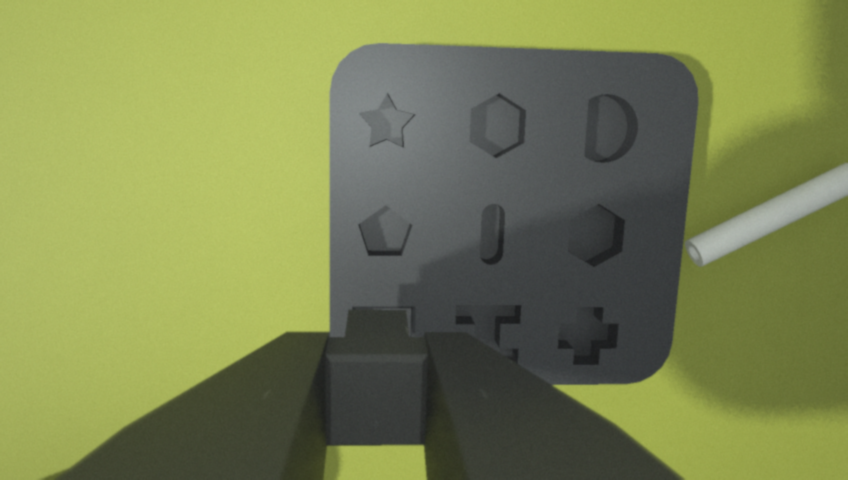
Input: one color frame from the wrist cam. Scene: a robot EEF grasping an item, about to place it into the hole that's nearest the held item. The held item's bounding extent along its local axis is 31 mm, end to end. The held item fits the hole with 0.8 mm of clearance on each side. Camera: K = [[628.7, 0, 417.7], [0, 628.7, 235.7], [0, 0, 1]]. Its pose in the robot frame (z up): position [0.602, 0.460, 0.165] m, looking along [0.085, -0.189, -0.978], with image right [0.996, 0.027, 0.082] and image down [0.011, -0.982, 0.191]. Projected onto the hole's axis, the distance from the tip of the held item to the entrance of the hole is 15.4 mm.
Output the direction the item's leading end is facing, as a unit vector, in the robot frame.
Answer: [0.02, 0.05, -1.00]

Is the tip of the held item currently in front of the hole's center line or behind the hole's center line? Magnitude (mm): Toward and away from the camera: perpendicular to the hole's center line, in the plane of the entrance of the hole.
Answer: 5.8 mm in front

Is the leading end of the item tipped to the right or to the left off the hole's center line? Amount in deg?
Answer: 1.5° right

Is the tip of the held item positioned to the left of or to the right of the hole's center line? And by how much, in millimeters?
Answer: 1.5 mm left

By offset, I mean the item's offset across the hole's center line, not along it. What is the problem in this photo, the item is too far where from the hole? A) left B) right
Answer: A

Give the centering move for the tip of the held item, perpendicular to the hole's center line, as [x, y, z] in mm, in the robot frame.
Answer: [2.0, -5.6, 0.0]

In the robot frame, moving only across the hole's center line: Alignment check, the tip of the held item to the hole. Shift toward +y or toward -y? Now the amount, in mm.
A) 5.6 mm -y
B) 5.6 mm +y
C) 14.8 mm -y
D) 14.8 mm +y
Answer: A

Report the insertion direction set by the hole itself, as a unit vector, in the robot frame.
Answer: [0.00, 0.00, -1.00]

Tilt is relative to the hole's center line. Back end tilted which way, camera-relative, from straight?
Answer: Away from the camera.
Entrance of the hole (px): (383, 336)
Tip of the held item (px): (377, 336)
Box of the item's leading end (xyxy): [348, 309, 406, 363]
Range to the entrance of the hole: 16.1 cm
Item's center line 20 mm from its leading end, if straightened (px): (378, 372)
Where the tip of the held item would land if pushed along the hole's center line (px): (375, 315)
